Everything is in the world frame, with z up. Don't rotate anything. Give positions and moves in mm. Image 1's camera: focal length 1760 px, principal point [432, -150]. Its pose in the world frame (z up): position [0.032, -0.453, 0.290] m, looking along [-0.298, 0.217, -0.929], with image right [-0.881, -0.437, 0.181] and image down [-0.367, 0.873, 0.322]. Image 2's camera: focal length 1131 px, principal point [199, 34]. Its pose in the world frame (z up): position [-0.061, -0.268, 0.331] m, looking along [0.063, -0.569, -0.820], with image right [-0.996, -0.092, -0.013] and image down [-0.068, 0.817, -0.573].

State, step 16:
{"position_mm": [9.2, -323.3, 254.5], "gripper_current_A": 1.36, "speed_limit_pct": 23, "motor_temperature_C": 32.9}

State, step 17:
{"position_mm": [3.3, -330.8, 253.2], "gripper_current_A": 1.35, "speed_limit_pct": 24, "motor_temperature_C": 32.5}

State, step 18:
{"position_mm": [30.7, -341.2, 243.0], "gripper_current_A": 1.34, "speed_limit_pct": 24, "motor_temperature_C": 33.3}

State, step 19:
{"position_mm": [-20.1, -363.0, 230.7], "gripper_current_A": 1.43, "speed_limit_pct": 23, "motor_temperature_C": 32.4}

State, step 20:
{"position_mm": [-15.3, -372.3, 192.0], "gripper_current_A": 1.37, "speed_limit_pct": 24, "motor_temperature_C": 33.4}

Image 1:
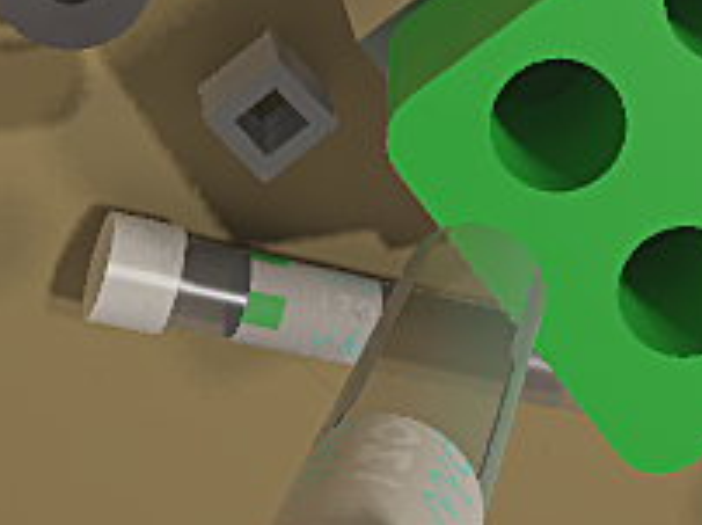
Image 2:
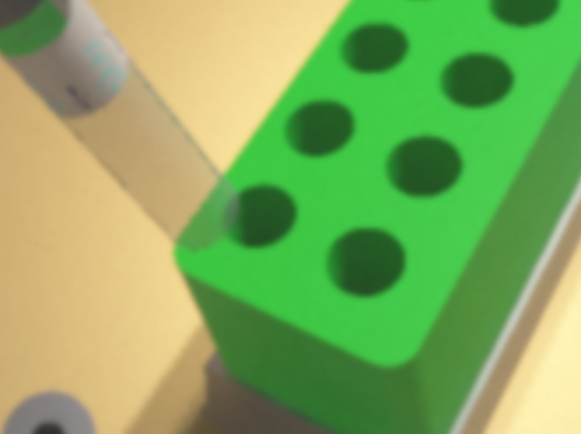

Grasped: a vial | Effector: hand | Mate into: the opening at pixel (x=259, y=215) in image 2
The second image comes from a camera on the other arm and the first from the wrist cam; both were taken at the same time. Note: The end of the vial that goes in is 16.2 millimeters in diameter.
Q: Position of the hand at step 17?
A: [3.3, -330.8, 253.2]
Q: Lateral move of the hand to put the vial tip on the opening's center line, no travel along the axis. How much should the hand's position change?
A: [-5.4, -15.9, -0.8]
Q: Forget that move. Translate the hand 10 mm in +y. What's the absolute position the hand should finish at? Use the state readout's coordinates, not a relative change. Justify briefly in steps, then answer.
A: Now at [-15.3, -372.3, 192.0]
Move by [0.0, 10.0, 0.0]
x: -15.3 + 0.0 = -15.3
y: -372.3 + 10.0 = -362.3
z: 192.0 + 0.0 = 192.0
Final answer: [-15.3, -362.3, 192.0]
